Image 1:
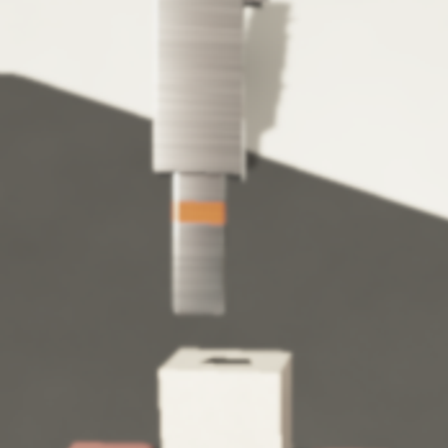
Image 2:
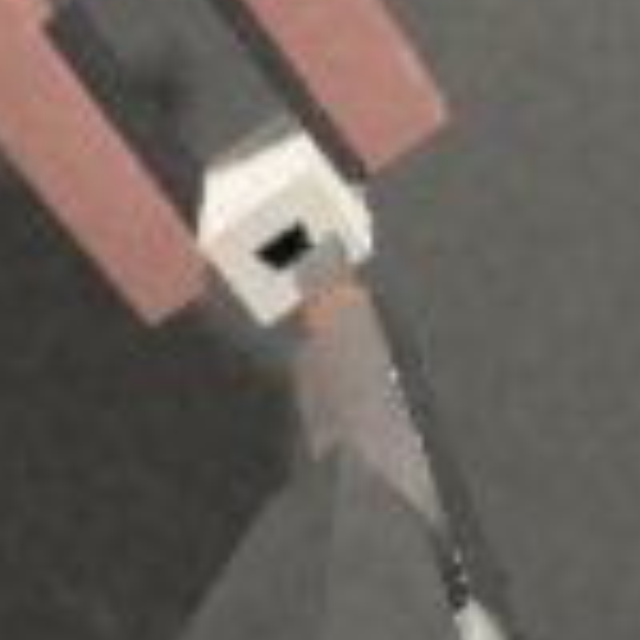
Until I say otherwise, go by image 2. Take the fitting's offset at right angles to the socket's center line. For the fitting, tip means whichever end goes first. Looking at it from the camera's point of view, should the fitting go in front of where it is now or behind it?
behind
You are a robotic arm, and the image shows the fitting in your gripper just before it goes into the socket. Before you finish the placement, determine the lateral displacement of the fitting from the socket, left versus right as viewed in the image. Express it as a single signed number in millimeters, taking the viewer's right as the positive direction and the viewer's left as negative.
+3 mm
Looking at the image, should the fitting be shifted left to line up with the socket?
Yes
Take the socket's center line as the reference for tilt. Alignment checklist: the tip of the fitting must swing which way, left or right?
right
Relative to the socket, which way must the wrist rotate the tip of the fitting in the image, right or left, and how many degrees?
Right, 7 degrees
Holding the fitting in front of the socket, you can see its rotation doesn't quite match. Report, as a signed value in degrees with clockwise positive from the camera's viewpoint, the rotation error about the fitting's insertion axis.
-7 degrees
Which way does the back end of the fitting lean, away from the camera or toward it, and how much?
Away from the camera, 10 degrees.
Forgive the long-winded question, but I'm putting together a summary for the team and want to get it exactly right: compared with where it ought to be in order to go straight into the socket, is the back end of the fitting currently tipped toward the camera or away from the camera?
Away
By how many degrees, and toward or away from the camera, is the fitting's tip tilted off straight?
10 degrees, toward the camera.
